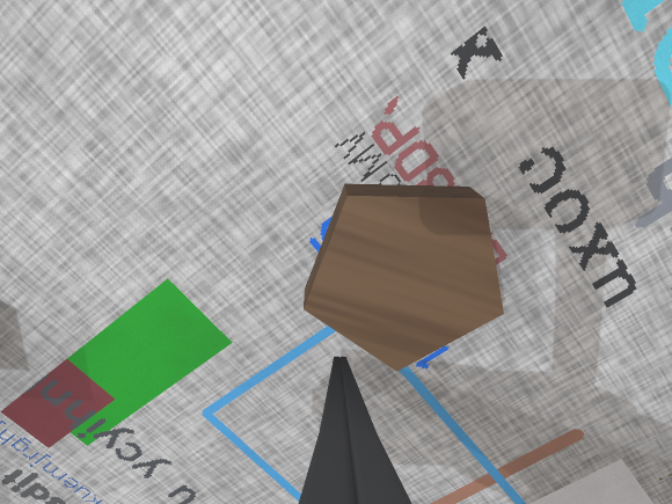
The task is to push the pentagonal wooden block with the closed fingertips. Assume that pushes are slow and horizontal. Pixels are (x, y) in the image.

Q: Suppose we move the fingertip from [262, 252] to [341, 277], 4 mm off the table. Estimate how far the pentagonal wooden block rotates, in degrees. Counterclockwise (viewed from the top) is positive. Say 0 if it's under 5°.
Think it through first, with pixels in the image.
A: In the image, it goes mostly right.
The center of mass is at [402, 272].
The push's line passes below the center of mass.
Pushing right, below the center of mass, turns it counterclockwise.
Answer: 12
